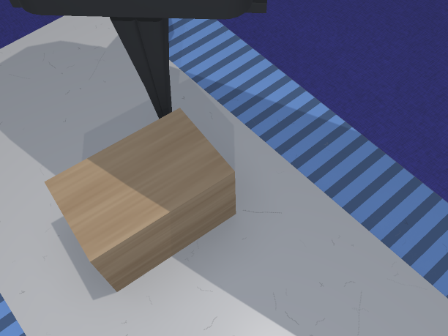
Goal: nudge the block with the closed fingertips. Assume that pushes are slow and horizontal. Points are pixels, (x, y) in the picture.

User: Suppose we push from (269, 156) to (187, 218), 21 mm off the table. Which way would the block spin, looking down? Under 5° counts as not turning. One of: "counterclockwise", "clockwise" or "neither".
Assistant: clockwise
